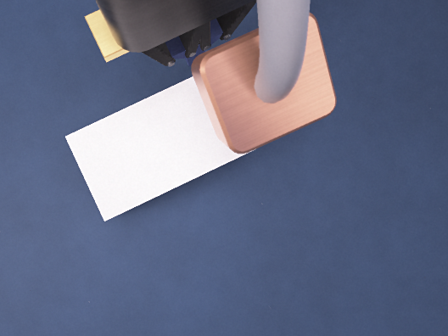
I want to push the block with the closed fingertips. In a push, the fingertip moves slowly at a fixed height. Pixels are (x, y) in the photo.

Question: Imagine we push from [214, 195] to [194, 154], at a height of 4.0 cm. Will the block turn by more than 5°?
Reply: Yes.
